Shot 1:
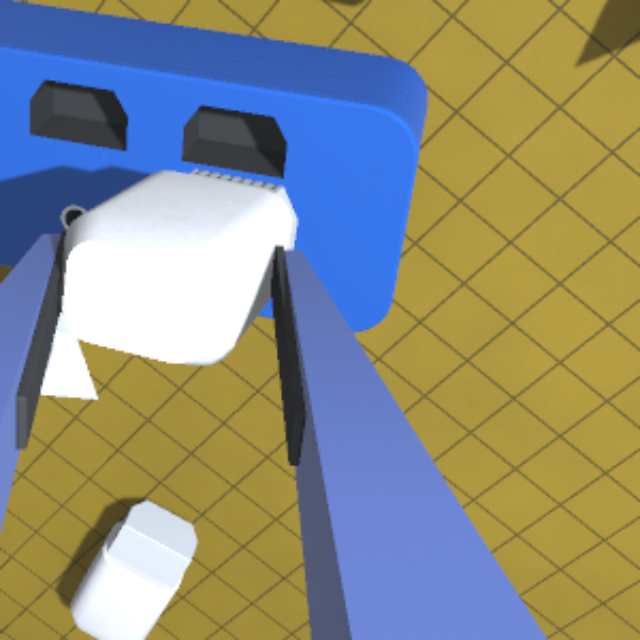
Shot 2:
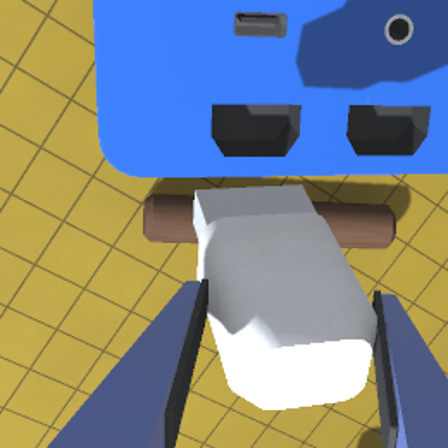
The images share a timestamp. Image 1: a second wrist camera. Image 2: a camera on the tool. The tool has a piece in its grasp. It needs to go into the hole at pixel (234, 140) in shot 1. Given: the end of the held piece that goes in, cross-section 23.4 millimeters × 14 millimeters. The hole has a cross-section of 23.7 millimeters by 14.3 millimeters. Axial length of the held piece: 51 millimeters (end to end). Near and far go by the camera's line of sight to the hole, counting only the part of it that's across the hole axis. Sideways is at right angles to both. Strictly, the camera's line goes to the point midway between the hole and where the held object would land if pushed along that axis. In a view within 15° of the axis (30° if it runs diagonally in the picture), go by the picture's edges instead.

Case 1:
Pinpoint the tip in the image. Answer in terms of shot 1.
[234, 214]
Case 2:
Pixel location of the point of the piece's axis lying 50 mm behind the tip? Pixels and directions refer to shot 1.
[135, 300]
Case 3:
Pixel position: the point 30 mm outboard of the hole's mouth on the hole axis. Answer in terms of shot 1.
[200, 196]
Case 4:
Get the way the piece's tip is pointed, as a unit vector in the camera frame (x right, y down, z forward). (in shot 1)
[0.28, -0.23, 0.93]
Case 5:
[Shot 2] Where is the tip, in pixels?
[246, 214]
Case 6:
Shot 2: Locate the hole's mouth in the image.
[256, 130]
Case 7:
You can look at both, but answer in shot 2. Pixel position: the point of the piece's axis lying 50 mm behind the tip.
[312, 372]
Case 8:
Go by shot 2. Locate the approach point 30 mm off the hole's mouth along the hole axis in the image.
[279, 168]
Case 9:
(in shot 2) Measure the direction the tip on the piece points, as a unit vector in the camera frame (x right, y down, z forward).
[-0.30, -0.58, 0.75]
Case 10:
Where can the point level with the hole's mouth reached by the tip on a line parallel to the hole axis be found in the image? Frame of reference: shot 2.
[217, 149]
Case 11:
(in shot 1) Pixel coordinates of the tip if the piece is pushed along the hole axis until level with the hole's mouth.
[280, 126]
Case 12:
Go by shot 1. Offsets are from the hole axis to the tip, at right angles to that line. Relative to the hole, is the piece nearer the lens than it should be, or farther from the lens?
Nearer
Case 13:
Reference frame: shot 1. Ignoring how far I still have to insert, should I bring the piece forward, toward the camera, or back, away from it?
I should bring it back.
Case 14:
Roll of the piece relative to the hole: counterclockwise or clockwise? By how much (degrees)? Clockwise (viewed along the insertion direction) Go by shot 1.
0°
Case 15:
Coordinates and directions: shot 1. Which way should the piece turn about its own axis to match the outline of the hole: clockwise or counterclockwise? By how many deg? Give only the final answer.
0°
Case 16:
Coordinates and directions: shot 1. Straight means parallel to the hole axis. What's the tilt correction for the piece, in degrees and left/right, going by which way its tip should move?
8° left
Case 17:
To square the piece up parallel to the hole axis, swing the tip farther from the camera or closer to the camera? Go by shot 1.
closer
